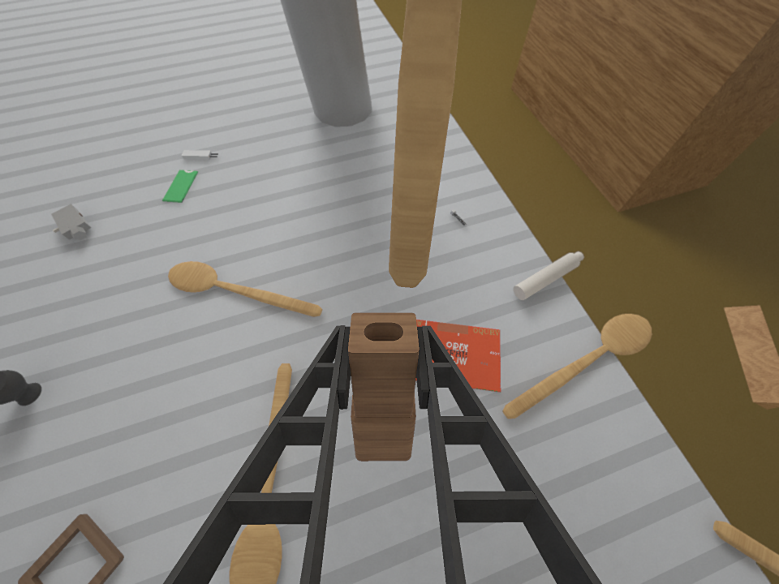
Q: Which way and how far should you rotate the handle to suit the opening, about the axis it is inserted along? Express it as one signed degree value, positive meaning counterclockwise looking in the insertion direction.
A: +5°
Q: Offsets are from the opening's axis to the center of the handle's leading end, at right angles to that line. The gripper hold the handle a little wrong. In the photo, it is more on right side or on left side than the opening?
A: Right side
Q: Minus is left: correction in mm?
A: -6.0 mm
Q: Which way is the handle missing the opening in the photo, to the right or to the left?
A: It's missing it to the right.
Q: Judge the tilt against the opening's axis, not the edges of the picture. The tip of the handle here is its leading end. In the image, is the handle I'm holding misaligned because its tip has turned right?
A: No
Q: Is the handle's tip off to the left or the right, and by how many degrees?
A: The left, 2°
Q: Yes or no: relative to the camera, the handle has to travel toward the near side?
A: No
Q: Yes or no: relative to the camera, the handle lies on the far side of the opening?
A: No
